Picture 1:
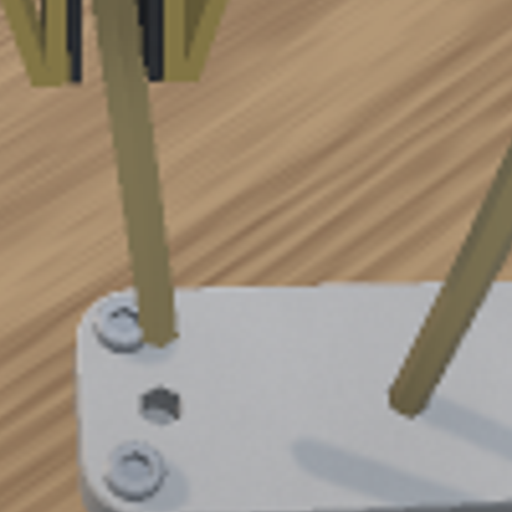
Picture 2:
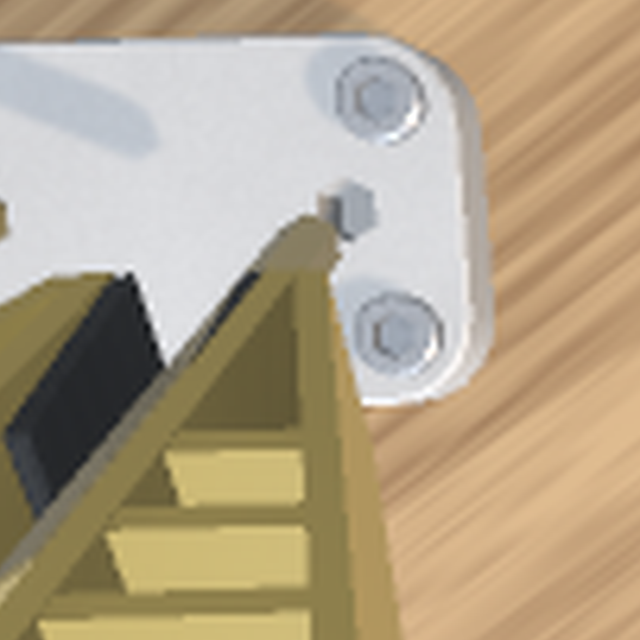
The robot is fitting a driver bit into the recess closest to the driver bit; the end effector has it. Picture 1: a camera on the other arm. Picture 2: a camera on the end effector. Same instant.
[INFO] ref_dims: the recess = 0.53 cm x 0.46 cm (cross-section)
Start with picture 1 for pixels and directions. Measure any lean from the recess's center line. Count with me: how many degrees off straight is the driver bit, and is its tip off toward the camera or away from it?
12.6 degrees, toward the camera.
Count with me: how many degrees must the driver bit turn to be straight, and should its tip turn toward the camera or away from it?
12.6 degrees, away from the camera.
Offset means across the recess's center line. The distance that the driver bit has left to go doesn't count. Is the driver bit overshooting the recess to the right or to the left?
left
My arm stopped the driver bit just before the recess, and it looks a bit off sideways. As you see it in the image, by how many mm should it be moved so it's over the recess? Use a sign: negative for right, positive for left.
-2.0 mm
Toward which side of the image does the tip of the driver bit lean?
Right
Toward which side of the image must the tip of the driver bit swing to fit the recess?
Left
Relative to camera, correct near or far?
Near
